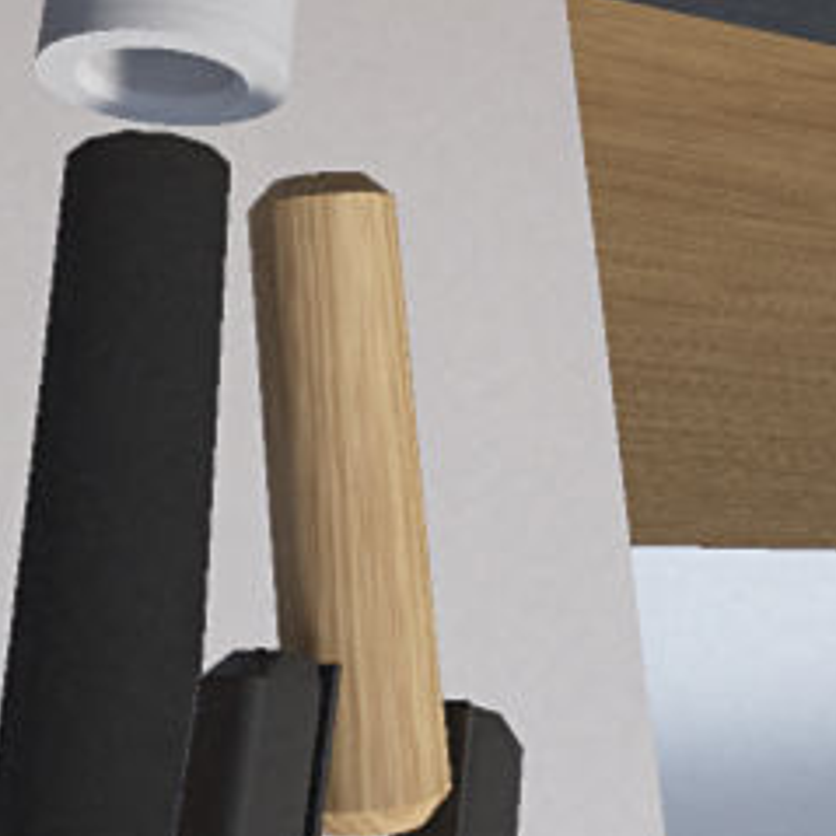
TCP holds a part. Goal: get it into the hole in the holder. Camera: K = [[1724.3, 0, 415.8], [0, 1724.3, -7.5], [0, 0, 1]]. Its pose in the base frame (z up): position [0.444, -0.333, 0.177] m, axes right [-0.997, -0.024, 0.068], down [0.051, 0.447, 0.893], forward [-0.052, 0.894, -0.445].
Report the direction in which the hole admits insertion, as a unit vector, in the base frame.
[-0.12, -0.03, -0.99]

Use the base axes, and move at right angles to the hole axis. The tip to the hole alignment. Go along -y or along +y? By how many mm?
+y, 1.6 mm
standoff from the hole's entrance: 7.6 mm

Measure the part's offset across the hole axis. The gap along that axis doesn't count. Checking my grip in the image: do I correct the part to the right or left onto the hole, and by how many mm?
Left, 12.1 mm

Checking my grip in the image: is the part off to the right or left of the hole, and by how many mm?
Right, 12.1 mm
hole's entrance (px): [162, 81]
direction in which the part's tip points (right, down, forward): [-0.10, -0.96, 0.25]

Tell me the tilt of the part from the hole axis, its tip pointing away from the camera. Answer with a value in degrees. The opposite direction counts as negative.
-10

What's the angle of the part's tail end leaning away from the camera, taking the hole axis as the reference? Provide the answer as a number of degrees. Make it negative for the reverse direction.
10
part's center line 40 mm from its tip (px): [368, 777]
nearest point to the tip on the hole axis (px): [150, 177]
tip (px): [319, 179]
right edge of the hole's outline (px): [235, 88]
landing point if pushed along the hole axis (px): [326, 82]

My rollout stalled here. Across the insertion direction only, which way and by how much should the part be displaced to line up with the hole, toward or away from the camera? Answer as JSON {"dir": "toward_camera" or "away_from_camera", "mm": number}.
{"dir": "away_from_camera", "mm": 2.9}

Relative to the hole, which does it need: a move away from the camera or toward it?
away
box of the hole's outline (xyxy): [88, 52, 235, 108]

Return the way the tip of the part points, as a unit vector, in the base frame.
[0.03, -0.21, -0.98]

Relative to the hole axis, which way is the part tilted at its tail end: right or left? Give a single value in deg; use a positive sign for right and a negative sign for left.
9
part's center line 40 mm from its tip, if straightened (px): [273, 790]
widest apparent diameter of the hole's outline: 148 px
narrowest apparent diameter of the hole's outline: 54 px
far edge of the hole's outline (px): [162, 107]

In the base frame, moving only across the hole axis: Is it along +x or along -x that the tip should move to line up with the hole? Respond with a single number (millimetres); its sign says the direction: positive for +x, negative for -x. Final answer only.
12.3
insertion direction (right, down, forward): [0.05, -0.90, 0.42]
